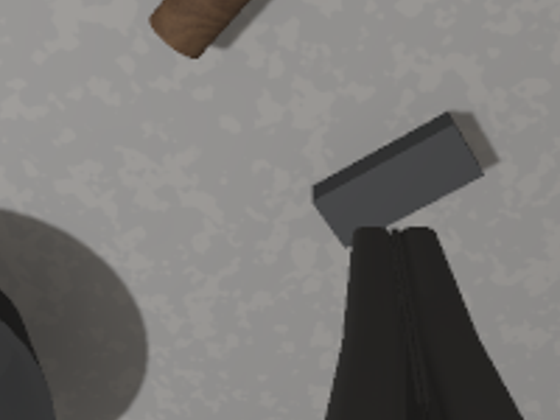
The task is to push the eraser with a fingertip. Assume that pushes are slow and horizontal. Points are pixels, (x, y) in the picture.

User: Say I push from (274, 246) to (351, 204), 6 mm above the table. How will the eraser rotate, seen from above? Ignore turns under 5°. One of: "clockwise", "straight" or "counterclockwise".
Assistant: straight
